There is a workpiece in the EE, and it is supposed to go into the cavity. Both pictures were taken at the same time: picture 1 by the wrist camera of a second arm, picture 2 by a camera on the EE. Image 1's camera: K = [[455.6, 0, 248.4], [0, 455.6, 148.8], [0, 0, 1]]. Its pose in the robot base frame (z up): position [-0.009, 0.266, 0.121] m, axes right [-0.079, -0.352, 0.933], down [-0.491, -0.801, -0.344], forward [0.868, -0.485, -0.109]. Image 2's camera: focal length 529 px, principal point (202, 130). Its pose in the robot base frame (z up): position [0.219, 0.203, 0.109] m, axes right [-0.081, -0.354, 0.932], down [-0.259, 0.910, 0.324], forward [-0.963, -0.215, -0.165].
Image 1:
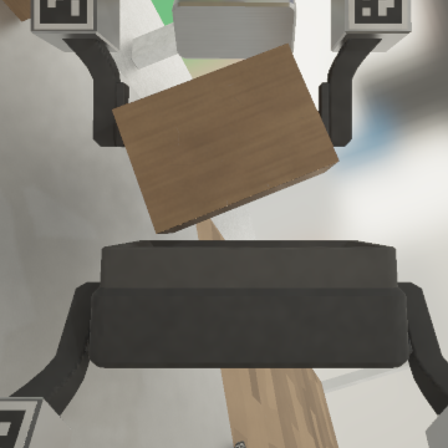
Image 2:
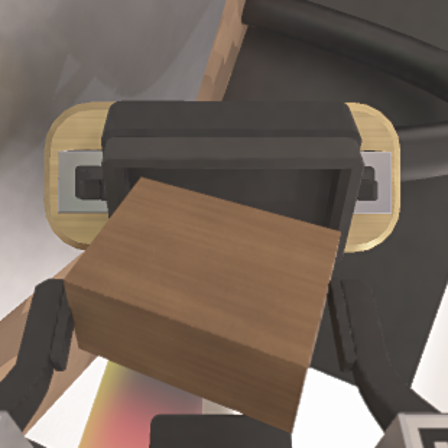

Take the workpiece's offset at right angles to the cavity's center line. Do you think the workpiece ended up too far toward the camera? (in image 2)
Yes
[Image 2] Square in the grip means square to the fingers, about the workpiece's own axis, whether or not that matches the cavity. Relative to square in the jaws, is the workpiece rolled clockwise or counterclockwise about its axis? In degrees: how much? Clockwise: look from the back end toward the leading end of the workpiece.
Clockwise, 0.2 degrees
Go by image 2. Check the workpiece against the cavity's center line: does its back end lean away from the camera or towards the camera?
Towards
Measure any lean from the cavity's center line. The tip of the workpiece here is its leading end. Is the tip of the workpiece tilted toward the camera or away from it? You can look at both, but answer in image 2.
away
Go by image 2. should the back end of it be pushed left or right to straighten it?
right
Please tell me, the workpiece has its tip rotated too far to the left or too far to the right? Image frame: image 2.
Too far to the right.
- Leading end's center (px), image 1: (249, 200)
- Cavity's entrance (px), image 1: (248, 243)
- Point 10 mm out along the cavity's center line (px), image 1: (248, 203)
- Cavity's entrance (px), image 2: (230, 216)
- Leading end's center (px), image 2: (233, 238)
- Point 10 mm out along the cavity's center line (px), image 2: (232, 245)
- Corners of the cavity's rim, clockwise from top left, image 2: (122, 174), (342, 174), (326, 253), (131, 252)
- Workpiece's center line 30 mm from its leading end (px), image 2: (183, 343)
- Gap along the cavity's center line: 11 mm
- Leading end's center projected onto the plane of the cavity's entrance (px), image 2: (231, 205)
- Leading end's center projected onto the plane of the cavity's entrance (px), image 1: (249, 242)
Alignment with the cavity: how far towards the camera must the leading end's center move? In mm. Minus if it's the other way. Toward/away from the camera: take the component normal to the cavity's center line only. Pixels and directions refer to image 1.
4
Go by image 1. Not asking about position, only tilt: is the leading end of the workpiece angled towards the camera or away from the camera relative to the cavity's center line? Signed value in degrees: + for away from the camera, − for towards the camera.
-1.3
